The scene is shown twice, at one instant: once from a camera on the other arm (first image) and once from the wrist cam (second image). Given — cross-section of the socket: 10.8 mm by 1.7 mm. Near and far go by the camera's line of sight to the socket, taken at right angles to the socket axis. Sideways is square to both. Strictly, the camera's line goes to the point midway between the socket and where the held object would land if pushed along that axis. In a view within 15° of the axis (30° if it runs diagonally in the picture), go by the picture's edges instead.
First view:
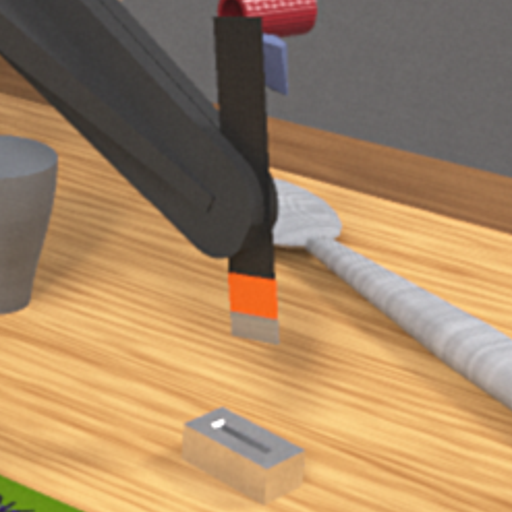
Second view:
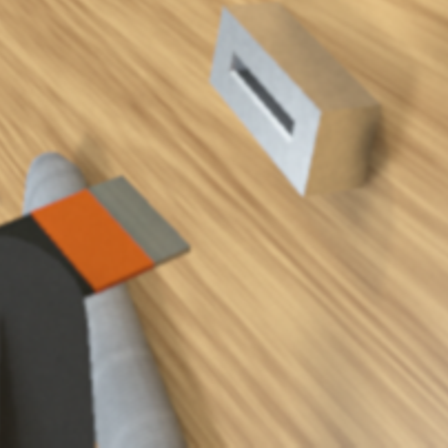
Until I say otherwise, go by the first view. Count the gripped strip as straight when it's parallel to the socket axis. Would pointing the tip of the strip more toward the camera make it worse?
Yes
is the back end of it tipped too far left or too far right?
left
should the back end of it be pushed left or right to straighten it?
right
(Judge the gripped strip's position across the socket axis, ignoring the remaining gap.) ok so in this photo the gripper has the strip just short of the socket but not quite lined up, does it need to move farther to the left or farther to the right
farther to the left
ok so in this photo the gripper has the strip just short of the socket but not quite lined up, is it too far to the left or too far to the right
too far to the right
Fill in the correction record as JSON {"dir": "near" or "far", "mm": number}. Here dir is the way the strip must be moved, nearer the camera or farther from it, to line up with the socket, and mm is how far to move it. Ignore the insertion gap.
{"dir": "near", "mm": 8.6}
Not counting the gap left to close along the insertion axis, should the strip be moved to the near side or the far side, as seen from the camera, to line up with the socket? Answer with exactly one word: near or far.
near
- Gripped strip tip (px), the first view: [255, 339]
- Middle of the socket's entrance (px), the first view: [243, 436]
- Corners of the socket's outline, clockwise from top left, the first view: [214, 425], [222, 421], [273, 448], [265, 452]
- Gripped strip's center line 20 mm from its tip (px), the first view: [247, 211]
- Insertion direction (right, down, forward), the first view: [-0.06, 0.87, 0.48]
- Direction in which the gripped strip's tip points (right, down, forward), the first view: [0.06, 0.95, 0.29]
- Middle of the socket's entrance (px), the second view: [260, 95]
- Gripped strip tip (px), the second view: [155, 212]
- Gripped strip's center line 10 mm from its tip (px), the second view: [61, 251]
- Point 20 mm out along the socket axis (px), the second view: [65, 117]
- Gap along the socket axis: 12.4 mm
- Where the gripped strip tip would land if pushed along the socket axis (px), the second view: [276, 194]
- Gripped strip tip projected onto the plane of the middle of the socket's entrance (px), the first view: [250, 410]
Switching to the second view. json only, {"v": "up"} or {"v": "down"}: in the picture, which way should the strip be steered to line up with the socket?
{"v": "up"}
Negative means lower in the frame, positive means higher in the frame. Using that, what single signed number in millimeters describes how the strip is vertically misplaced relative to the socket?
-8.6 mm
